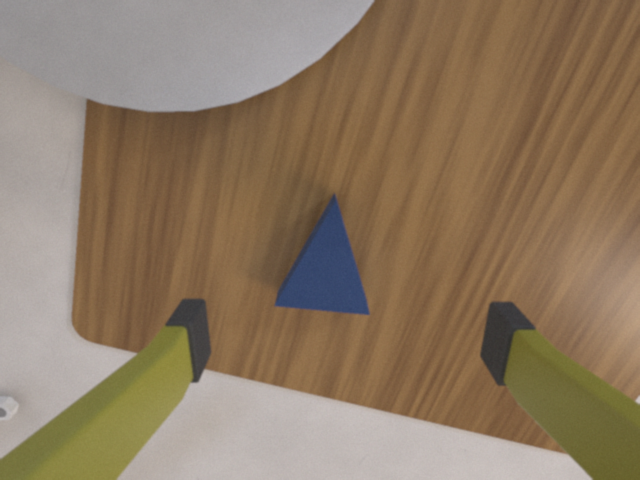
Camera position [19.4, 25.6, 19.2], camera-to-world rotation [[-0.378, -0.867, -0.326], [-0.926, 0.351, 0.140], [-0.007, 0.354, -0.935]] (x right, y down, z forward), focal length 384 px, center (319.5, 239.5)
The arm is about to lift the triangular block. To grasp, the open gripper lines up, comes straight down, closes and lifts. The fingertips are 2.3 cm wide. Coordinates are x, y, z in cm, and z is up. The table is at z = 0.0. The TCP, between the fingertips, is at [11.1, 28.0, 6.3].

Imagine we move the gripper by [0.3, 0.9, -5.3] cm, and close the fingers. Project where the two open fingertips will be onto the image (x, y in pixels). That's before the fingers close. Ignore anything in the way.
[220, 271] and [426, 273]

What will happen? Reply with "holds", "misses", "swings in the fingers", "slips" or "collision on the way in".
holds

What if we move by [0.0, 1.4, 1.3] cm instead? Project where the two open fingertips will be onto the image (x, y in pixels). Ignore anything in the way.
[164, 359] and [459, 362]

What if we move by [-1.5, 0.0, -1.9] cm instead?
[236, 329] and [475, 332]

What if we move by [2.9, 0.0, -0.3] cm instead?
[175, 261] and [462, 264]

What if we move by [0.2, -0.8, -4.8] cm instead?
[247, 265] and [460, 267]

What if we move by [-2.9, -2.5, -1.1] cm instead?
[297, 348] and [546, 350]

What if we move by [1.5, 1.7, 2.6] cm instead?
[119, 351] and [452, 354]
